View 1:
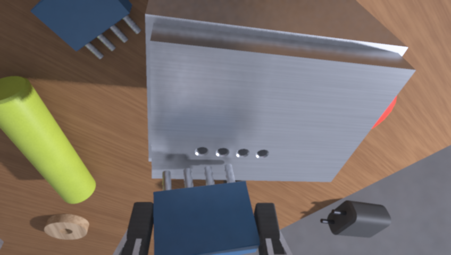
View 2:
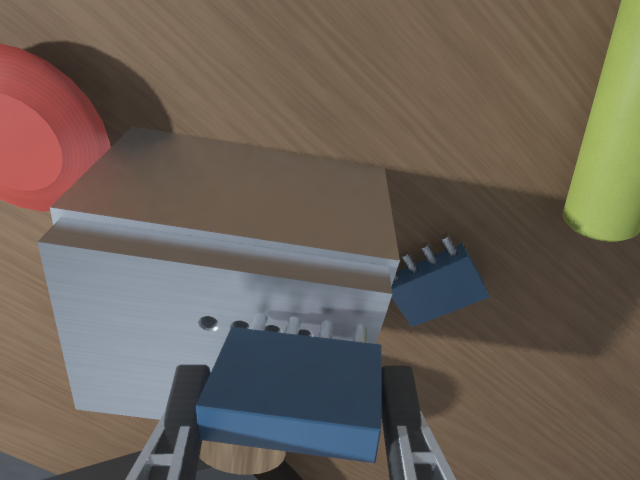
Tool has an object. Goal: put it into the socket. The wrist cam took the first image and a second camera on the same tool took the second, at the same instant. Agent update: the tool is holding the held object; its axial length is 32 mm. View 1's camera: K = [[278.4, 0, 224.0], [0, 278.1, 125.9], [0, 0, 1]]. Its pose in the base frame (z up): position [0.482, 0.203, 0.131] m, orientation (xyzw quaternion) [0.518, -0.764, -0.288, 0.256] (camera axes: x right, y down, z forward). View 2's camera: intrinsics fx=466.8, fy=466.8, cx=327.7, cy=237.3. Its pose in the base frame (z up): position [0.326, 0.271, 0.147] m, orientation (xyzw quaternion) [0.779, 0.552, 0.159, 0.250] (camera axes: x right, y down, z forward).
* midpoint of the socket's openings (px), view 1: [232, 152]
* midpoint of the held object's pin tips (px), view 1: [197, 169]
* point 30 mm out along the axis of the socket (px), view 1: [243, 227]
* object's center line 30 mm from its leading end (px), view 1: [207, 249]
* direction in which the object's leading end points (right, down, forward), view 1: [-0.17, -0.77, 0.61]
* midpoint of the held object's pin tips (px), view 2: [310, 323]
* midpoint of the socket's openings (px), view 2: [256, 330]
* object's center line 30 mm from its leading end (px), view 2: [288, 425]
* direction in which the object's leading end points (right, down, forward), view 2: [0.10, -0.46, 0.88]
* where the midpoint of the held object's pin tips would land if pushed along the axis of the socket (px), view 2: [311, 316]
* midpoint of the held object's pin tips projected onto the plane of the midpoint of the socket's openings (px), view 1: [197, 163]
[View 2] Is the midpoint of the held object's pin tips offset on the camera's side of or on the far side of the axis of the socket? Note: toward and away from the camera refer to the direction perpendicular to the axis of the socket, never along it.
camera's side
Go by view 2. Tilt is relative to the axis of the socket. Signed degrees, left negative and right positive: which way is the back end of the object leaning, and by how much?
-5°
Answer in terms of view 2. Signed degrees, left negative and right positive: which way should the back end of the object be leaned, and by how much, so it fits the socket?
+5°
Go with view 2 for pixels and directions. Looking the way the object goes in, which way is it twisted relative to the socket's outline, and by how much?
Counterclockwise, 6°
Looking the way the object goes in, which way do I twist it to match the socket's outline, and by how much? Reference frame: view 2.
Clockwise, 6°
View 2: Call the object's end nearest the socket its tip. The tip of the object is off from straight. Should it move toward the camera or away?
toward
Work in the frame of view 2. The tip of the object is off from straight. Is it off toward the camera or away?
away
